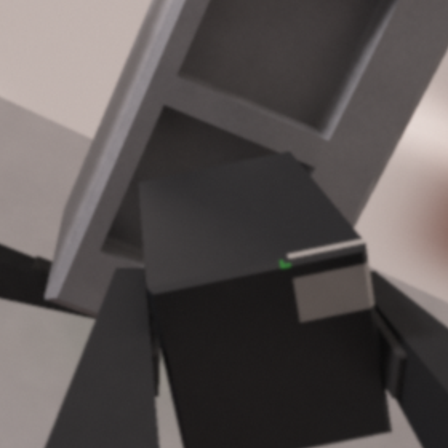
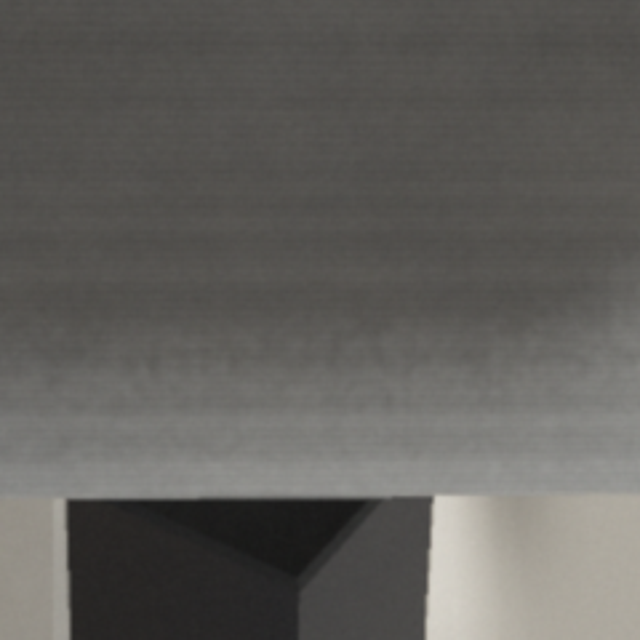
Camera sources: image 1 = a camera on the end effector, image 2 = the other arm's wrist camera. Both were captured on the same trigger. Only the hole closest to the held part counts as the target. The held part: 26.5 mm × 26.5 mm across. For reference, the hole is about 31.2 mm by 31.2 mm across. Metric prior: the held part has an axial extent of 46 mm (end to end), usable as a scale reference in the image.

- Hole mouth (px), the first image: (206, 209)
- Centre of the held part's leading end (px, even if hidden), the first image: (226, 235)
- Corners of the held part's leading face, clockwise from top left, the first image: (143, 184), (285, 154), (306, 285), (171, 313)
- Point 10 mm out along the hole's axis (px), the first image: (212, 227)
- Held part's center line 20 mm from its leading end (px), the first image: (243, 281)
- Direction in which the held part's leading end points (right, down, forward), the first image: [-0.04, -0.28, 0.96]
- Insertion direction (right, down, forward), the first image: [-0.04, -0.28, 0.96]
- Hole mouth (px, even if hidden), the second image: (258, 363)
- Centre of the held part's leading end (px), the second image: (256, 454)
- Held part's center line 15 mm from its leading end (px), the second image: (254, 581)
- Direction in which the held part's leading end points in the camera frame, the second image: [0.01, -0.96, -0.28]
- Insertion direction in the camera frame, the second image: [0.01, -0.96, -0.28]
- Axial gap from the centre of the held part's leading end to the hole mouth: 11.8 mm
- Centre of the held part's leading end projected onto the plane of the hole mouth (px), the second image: (257, 348)
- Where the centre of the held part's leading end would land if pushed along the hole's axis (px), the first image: (219, 214)

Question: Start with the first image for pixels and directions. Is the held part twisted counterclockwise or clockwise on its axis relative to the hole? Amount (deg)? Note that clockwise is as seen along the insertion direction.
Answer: 35 degrees counterclockwise

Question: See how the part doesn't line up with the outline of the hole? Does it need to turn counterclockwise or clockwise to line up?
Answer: clockwise

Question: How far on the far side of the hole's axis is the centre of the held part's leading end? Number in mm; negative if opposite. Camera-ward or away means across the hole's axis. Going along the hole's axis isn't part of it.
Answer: +1.8

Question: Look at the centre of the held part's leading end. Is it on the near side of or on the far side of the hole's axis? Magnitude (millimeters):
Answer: 1.8 mm to the far side

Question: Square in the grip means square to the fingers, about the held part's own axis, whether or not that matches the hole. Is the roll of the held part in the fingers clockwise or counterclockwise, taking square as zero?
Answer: Counterclockwise
